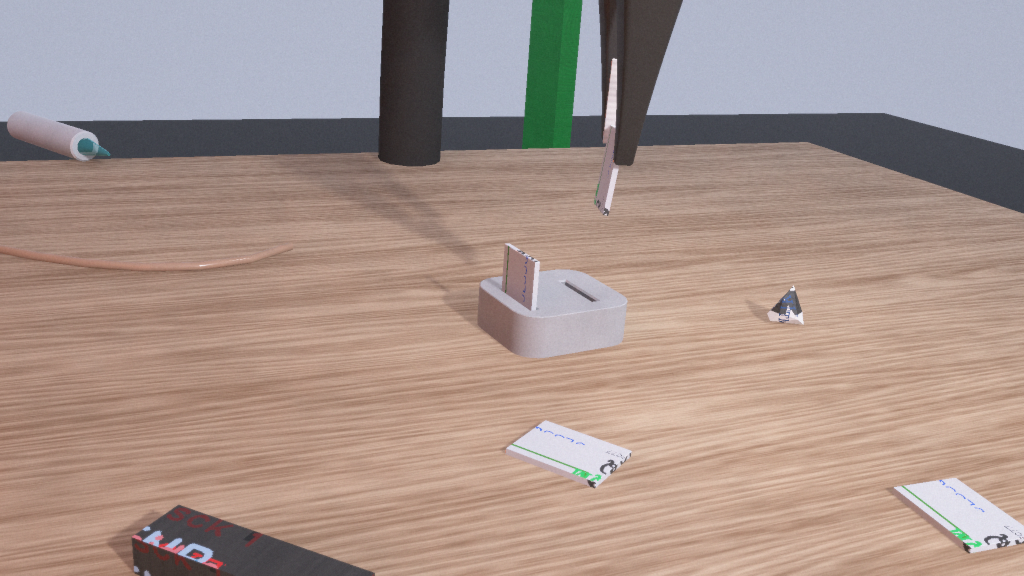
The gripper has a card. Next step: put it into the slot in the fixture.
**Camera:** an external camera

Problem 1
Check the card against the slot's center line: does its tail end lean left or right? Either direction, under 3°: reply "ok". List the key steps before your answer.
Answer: Lower end at (600, 209)
20 mm back along its center line: (611, 159)
If it were straight, that would be at (605, 159)
The difference has a component of 5.8 px right
At about 2.6 px/mm, that's 5.8 / 2.6 = 2.2 mm
Its tail end leans asin(2.2 / 20) = 6° that way, so its lower end points left
Answer: Right
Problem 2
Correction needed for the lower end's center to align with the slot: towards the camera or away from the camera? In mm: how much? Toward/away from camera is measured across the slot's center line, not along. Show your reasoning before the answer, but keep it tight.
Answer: Lower end at (600, 209), slot at (578, 290)
Gap along the axis ≈ 36.1 mm
Pushed straight in, it lands at (592, 295)
Its miss has a component of 3.8 px towards the camera
Scale that way ≈ 0.84 px/mm
Offset = 3.8 / 0.84 = 4.5 mm
Answer: Away, 4.5 mm
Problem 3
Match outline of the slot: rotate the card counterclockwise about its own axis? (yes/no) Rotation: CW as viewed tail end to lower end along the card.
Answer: Yes
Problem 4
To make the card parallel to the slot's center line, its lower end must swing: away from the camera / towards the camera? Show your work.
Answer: If it were straight, the card would be seen about 75° from end-on
It's seen about 81° from end-on
Its tail end leans 81 - 75 = 6° away from the camera, so its lower end points towards the camera
Answer: Away
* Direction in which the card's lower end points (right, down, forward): [-0.19, 0.95, 0.25]
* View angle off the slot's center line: 70°
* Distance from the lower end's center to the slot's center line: 7.3 mm
